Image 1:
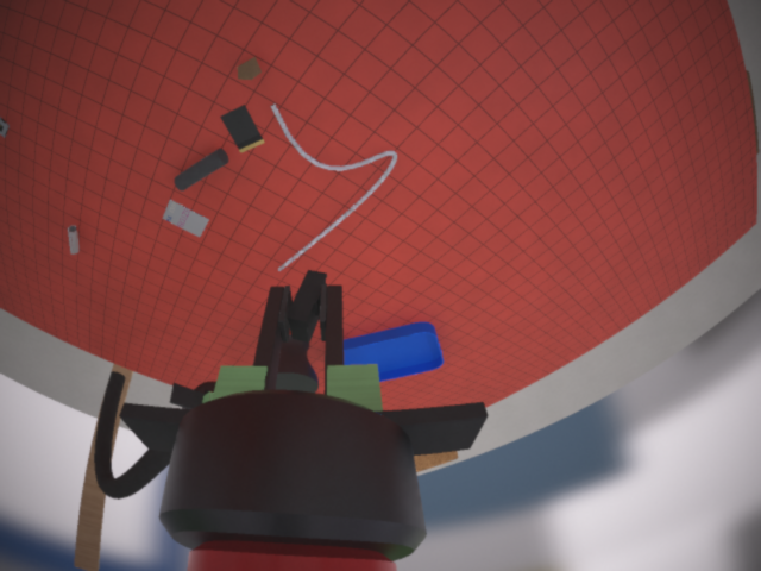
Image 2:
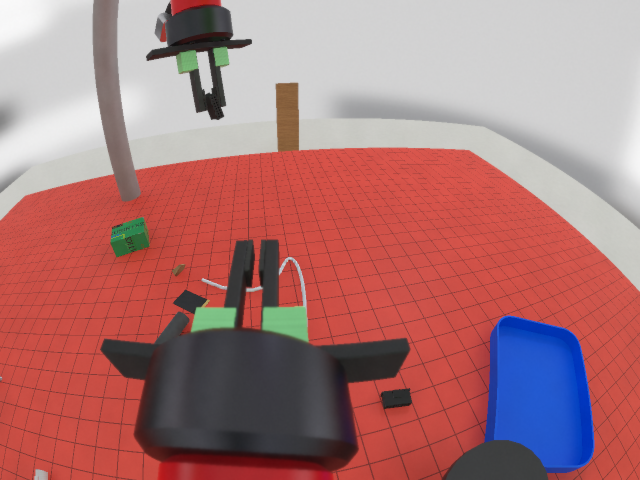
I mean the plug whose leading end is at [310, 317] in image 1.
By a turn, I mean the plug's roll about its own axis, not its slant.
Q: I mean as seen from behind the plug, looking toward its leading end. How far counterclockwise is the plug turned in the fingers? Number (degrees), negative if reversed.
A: -16

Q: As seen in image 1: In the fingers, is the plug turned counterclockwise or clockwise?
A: Clockwise

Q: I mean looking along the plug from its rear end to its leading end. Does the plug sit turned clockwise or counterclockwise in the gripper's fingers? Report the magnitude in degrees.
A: 16 degrees clockwise

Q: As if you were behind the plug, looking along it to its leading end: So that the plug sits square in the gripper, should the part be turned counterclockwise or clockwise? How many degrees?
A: 16 degrees counterclockwise
